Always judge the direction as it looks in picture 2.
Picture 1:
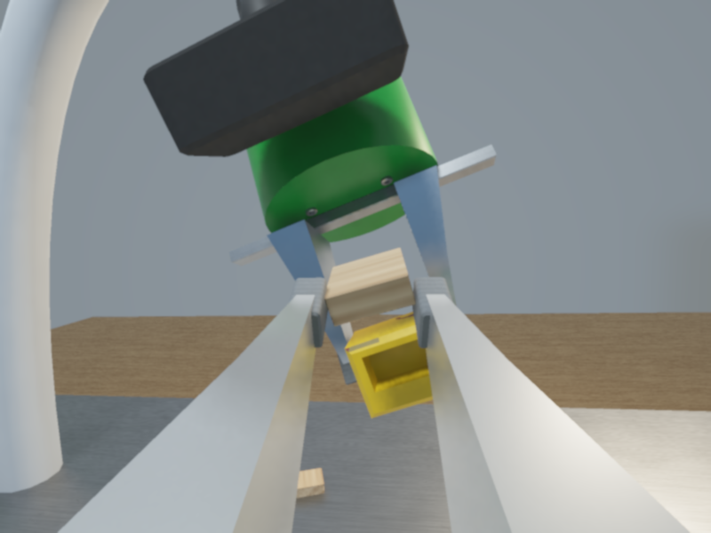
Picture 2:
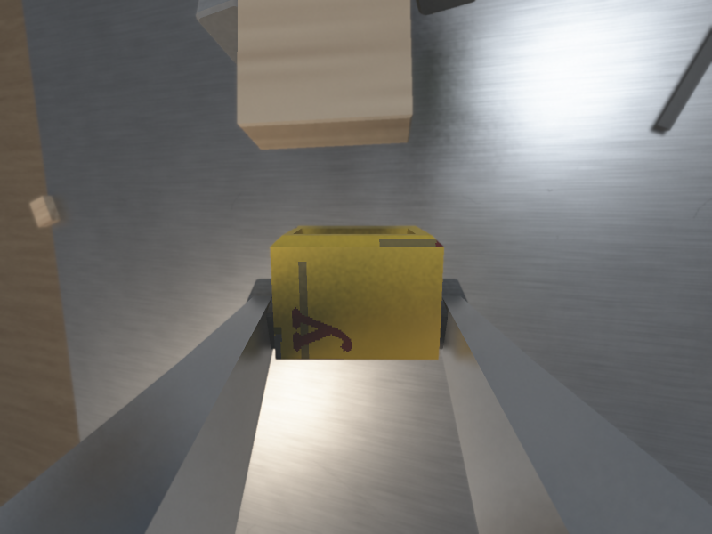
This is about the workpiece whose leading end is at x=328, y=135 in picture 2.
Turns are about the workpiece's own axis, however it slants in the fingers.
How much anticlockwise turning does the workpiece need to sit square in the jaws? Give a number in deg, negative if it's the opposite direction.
17

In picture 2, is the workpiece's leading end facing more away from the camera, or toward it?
Toward
